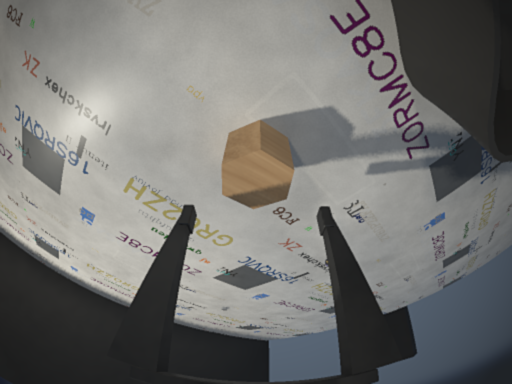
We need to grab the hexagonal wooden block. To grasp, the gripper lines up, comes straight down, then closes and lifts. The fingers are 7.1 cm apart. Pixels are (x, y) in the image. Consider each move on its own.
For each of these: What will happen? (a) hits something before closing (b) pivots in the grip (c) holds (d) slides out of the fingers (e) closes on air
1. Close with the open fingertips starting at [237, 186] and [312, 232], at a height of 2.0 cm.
a
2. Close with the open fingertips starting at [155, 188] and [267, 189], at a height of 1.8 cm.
a
